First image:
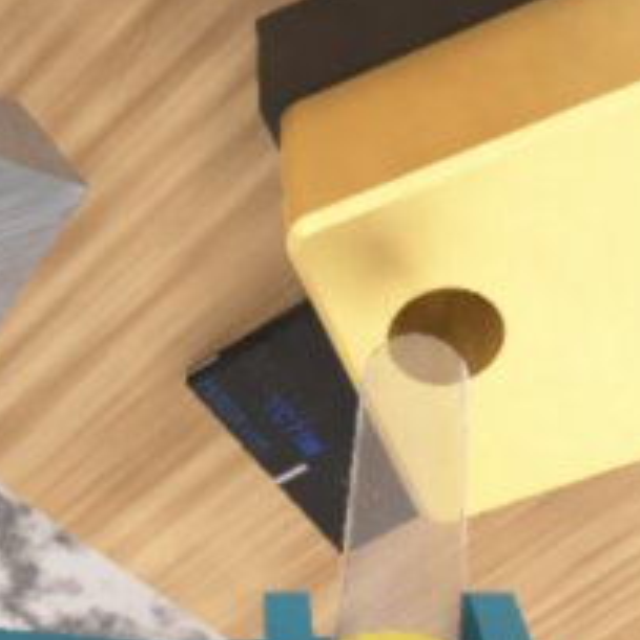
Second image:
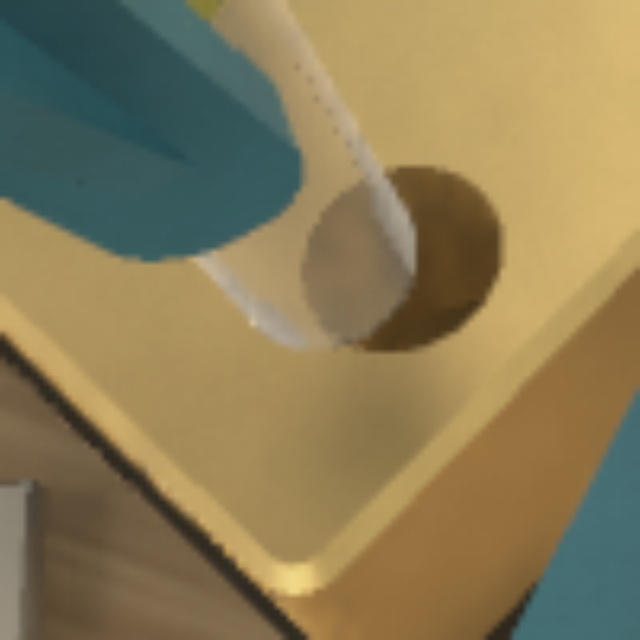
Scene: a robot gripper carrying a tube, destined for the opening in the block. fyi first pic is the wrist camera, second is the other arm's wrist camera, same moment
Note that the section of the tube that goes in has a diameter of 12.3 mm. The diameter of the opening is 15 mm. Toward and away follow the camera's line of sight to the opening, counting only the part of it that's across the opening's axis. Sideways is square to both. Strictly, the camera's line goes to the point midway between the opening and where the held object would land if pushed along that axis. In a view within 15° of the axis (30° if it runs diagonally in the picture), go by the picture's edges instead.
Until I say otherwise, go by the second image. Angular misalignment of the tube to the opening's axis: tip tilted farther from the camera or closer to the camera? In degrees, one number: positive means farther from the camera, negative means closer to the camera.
+7
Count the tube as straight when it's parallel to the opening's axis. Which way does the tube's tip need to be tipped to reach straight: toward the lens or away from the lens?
Toward the lens, by 7°.
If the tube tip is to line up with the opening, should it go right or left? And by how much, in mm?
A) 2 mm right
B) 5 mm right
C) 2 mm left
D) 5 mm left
B
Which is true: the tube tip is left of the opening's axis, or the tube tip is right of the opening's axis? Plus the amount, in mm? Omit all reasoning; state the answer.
left, 5 mm
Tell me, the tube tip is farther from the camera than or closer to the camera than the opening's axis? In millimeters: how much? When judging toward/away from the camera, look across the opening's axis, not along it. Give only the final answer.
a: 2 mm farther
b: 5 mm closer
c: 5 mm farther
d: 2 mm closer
b
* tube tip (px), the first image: (415, 374)
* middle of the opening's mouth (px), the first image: (445, 337)
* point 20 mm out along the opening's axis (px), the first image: (464, 435)
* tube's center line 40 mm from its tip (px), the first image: (400, 610)
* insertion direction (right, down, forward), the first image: [0.00, -0.66, 0.75]
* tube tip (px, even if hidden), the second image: (328, 264)
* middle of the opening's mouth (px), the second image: (402, 257)
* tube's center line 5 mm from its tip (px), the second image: (311, 241)
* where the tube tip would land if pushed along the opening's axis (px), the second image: (375, 340)
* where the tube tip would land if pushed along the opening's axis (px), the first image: (405, 312)
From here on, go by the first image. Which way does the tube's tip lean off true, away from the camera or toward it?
Away
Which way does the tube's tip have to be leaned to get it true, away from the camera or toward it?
Toward
